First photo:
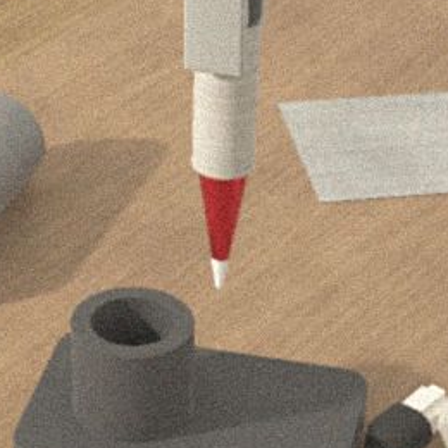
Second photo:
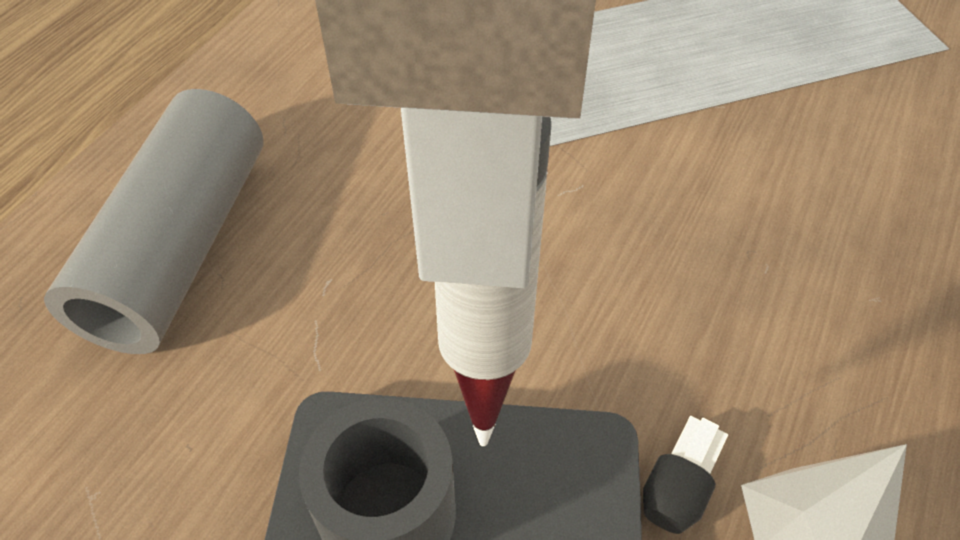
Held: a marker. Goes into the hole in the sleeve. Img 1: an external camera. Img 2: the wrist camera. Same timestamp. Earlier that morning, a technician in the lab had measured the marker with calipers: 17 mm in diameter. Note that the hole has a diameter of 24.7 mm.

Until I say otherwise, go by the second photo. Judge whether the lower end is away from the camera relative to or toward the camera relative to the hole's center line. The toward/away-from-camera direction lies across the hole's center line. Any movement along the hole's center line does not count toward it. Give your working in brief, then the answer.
The second photo: lower end at x=483, y=442, hole at x=376, y=465
The first photo: lower end at x=219, y=286, hole at x=132, y=321
Let g be the gap along the axis, d the offset away from the second photo's camera, and s the offset to the right in the second photo
s ≈ 24.6 mm
In the second photo it looks -1.5 mm out along the axis: 0.42 g + 0.9 d - 0.13 s = -1.5
In the first photo it looks 9.8 mm out along the axis: 0.82 g + 0.57 d - 0.01 s = 9.8
Solving: g = 16.2 mm, d = -5.7 mm
Final answer: toward
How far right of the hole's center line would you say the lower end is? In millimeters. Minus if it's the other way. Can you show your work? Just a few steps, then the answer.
Lower end at x=483, y=442, hole at x=376, y=465
Gap along the axis ≈ 16.1 mm
Pushed straight in, it lands at x=483, y=472
Its miss has a component of 105.7 px right
Scale that way ≈ 4.29 px/mm
Offset = 105.7 / 4.29 = 24.6 mm
Final answer: 24.6
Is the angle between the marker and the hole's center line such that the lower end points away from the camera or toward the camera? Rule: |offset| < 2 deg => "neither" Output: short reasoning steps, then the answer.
Lower end at x=483, y=442
50 mm back along its center line: x=485, y=301
If it were straight, that would be at x=484, y=313
The difference has a component of 12.6 px away from the camera
At about 4.88 px/mm, that's 12.6 / 4.88 = 2.6 mm
Its top leans asin(2.6 / 50) = 3° that way, so its lower end points toward the camera
Final answer: toward
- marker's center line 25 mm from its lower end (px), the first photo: x=222, y=208
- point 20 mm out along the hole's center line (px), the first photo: x=132, y=263
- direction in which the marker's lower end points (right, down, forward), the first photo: [-0.08, 0.80, 0.60]
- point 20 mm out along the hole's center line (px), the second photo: x=366, y=427
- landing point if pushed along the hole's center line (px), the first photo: x=218, y=333
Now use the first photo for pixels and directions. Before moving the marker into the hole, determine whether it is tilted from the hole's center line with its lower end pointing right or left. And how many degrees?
1 deg left
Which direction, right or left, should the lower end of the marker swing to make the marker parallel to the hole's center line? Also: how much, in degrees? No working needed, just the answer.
1 deg right
